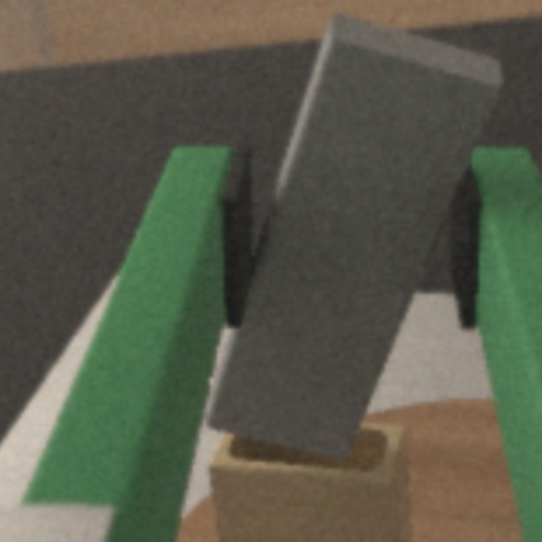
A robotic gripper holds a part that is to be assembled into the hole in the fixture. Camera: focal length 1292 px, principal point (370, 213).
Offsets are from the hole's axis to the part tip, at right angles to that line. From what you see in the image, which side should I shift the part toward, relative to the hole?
The right

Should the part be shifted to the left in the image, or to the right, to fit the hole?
It should be shifted to the right.

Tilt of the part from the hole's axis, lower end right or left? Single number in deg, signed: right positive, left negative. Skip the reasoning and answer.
-20

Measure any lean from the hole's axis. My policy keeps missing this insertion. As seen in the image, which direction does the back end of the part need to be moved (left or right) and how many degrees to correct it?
Left, 20 degrees

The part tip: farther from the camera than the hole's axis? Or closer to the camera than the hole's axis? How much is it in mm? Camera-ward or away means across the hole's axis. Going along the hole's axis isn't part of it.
closer, 2 mm

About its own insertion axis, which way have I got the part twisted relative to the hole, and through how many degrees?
Counterclockwise, through 12 degrees.

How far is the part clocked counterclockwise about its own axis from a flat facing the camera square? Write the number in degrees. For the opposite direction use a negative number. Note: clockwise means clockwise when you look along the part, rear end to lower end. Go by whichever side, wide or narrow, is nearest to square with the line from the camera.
11

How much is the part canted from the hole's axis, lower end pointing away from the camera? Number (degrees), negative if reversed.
6

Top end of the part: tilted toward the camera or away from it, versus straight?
Toward

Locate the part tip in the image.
(278, 426)

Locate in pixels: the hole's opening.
(308, 444)

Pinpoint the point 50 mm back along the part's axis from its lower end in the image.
(393, 113)

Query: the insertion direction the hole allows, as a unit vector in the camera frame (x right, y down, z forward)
[0.06, 0.87, 0.49]

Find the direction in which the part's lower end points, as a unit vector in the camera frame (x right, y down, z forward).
[-0.30, 0.80, 0.52]

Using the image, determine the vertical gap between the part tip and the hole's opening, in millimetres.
5 mm

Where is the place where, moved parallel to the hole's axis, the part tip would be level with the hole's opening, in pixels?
(281, 455)

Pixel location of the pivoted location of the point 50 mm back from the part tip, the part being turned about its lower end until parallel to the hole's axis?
(238, 83)
